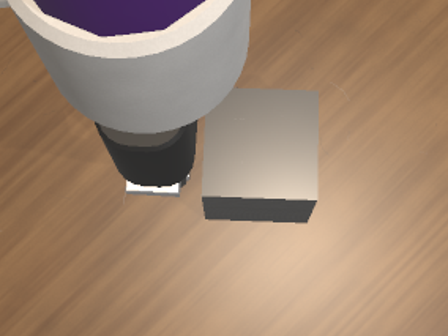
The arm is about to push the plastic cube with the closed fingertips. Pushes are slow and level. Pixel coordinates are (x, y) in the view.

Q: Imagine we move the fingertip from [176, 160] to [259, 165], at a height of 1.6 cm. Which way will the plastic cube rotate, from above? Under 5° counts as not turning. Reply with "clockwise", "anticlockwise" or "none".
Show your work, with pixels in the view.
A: In the view, it goes mostly right.
The center of mass is at [259, 158]. Projected to the push's height, it's at [258, 164].
The push's line passes through the center of mass.
Pushing right, through the center of mass, slides it with almost no turn.
Answer: none
